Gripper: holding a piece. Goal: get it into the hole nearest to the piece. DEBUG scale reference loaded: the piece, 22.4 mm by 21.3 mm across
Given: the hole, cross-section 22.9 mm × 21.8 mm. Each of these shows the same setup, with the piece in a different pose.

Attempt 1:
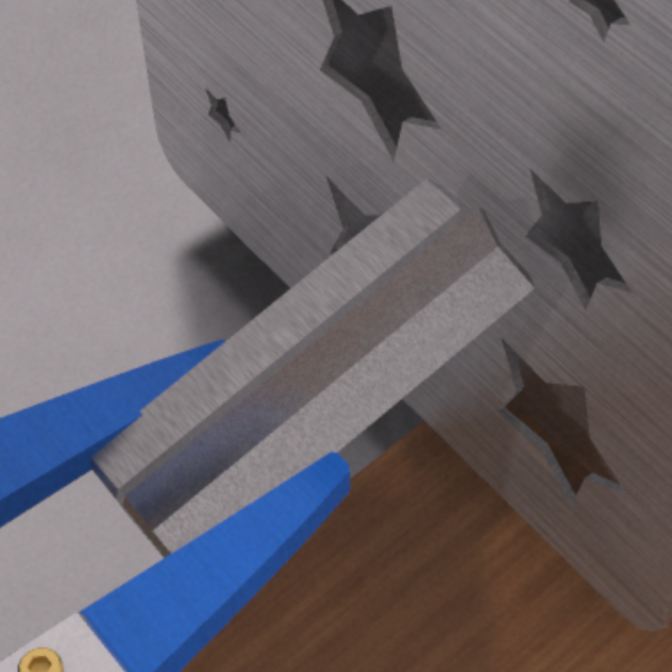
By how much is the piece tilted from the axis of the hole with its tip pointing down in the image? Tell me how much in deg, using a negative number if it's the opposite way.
-7

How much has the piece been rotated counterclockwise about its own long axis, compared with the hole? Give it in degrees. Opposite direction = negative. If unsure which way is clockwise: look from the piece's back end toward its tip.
7

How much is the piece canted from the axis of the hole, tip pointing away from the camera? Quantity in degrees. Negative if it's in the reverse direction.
-12

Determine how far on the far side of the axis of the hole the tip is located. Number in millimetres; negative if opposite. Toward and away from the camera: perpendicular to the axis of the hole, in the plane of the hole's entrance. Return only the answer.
3.3
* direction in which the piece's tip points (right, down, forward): [0.77, -0.63, 0.14]

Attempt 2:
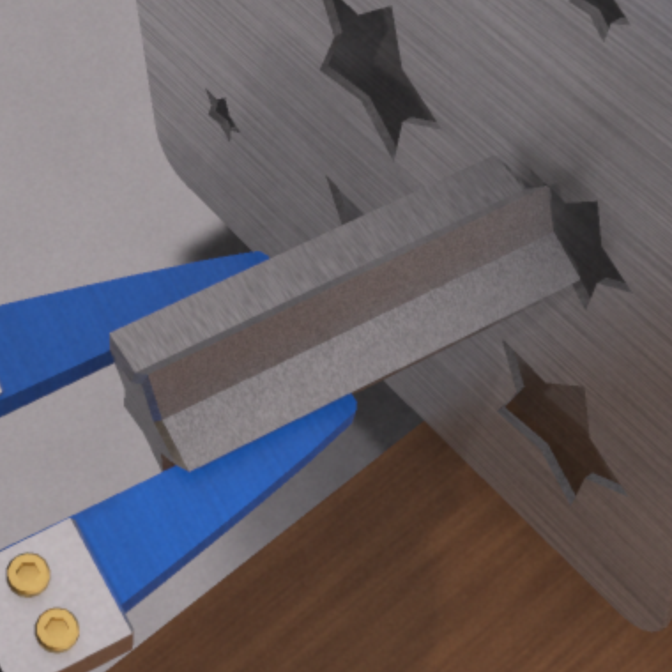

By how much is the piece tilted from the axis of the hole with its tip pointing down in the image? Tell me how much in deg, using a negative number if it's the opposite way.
6

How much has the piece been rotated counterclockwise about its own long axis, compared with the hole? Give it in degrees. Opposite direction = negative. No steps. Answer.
4

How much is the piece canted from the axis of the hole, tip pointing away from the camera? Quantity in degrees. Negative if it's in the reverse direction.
-4

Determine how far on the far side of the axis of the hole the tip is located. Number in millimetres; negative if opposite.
2.8
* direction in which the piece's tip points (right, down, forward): [0.87, -0.42, 0.26]

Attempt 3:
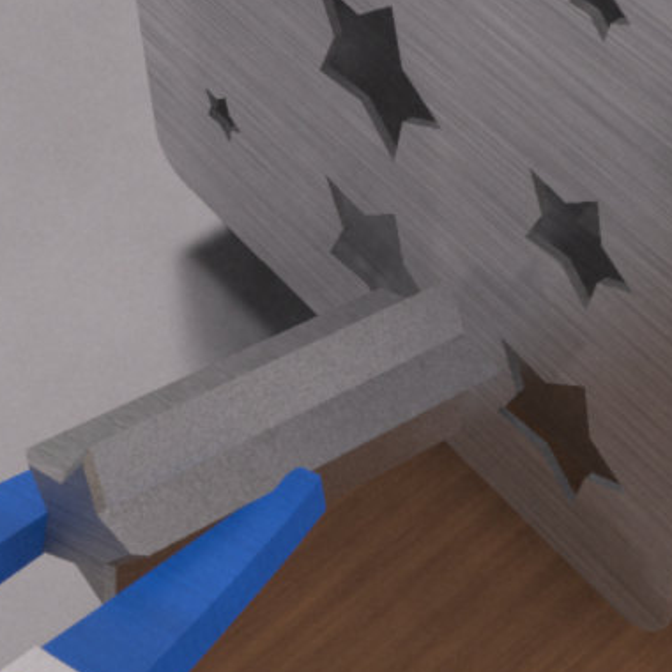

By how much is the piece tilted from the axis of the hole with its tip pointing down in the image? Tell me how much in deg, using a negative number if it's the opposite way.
5

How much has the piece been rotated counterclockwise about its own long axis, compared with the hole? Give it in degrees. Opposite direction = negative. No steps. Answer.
23

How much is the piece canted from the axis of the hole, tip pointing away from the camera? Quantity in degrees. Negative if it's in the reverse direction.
18

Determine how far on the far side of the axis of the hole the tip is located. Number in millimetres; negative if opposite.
0.6
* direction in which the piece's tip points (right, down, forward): [0.71, -0.34, 0.61]

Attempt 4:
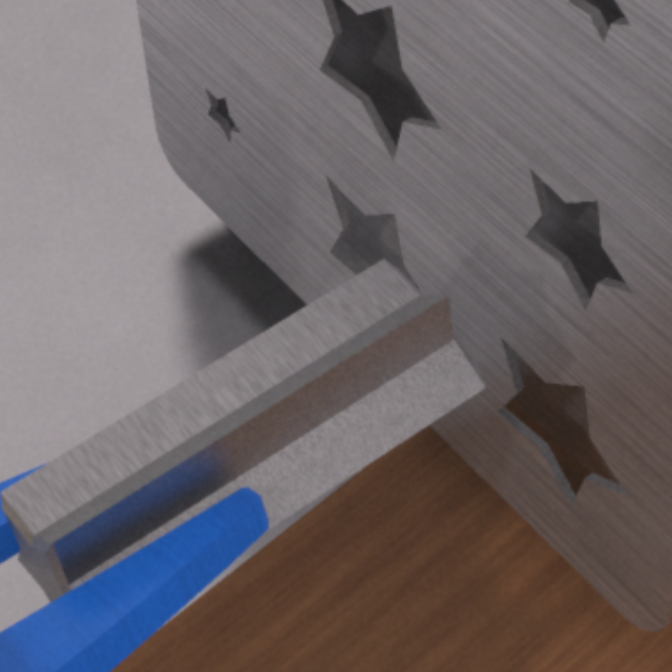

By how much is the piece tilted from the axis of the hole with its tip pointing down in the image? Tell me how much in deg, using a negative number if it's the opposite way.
0

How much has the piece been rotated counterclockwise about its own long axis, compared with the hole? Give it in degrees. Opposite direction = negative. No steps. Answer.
0

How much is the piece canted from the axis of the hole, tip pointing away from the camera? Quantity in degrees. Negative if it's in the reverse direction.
0

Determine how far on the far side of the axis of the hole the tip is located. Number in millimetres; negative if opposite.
0.0
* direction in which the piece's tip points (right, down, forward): [0.80, -0.50, 0.34]

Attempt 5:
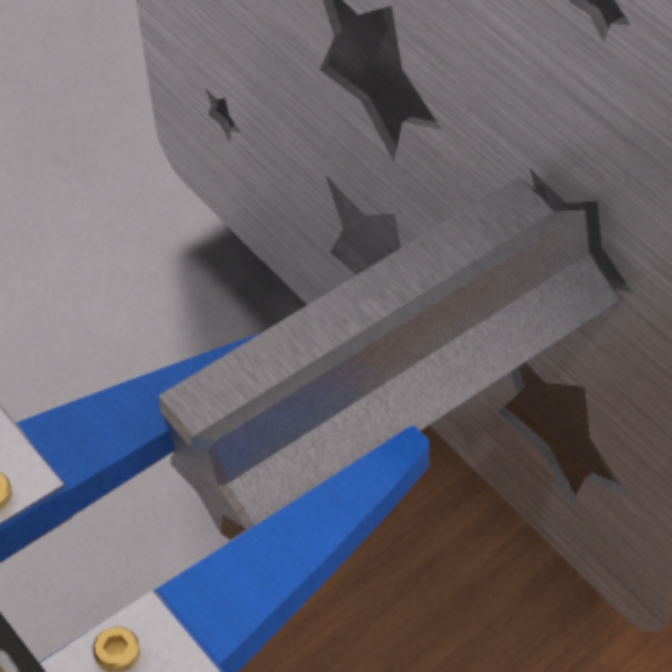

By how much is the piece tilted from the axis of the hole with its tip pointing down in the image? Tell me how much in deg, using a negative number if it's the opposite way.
0

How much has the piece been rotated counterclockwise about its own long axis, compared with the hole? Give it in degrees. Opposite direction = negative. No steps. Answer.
0

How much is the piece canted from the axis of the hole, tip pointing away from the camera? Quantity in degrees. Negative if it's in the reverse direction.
0

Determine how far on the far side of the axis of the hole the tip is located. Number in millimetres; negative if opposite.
0.0
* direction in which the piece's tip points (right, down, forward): [0.80, -0.50, 0.34]

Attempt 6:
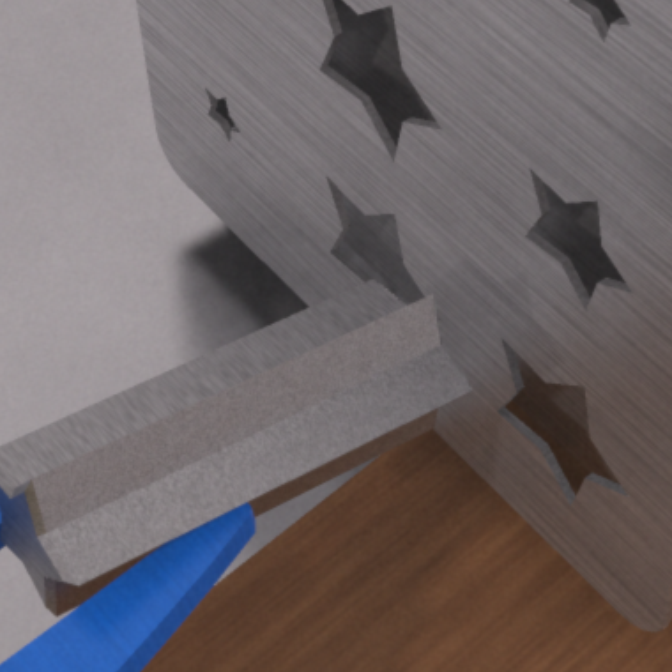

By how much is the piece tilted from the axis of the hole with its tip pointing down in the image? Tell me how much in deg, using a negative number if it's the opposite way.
6

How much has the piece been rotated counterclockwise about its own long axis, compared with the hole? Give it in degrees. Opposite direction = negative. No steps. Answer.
13

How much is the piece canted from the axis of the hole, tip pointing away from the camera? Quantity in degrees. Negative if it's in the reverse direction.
7

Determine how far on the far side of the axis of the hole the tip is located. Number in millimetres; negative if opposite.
4.8
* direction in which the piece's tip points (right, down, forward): [0.81, -0.38, 0.44]

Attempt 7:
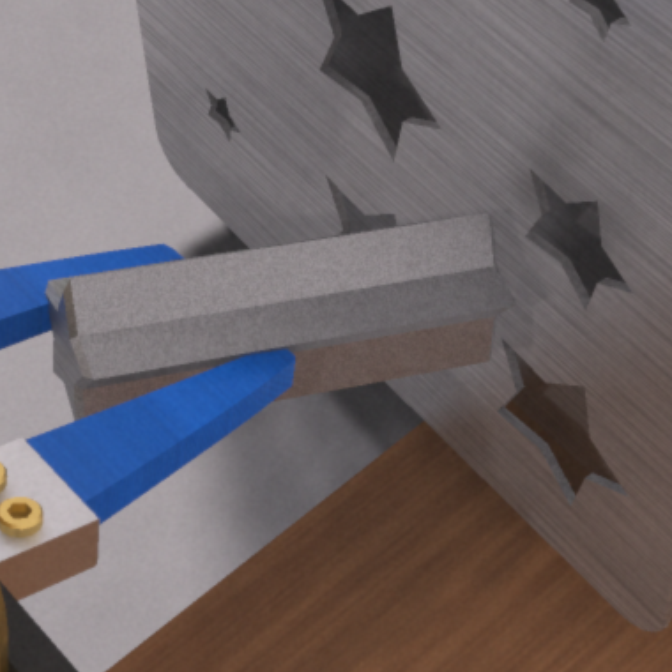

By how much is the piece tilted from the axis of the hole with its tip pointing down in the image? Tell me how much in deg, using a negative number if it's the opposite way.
20

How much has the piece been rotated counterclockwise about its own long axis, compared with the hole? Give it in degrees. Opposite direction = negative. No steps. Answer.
27

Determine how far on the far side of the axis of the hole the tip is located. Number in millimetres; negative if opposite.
12.9
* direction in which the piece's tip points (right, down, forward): [0.93, -0.17, 0.33]
